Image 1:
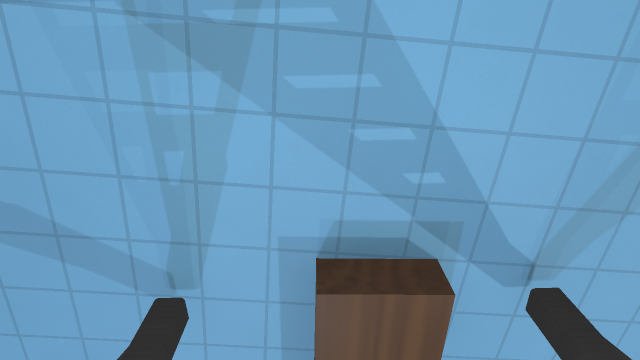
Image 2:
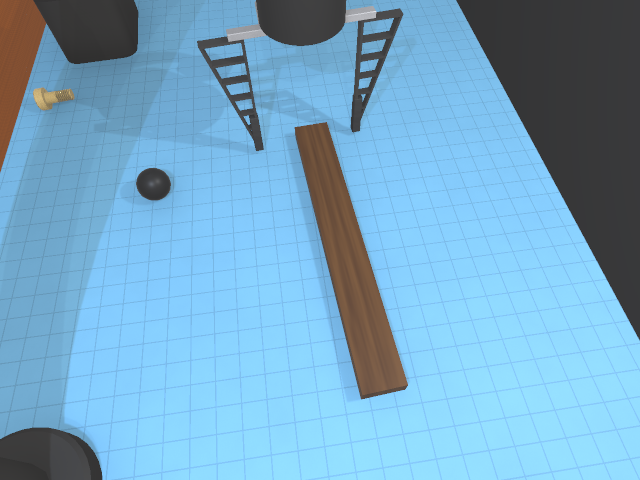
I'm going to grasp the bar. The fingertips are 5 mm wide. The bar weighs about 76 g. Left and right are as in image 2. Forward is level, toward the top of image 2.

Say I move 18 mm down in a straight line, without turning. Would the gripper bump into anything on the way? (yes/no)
yes
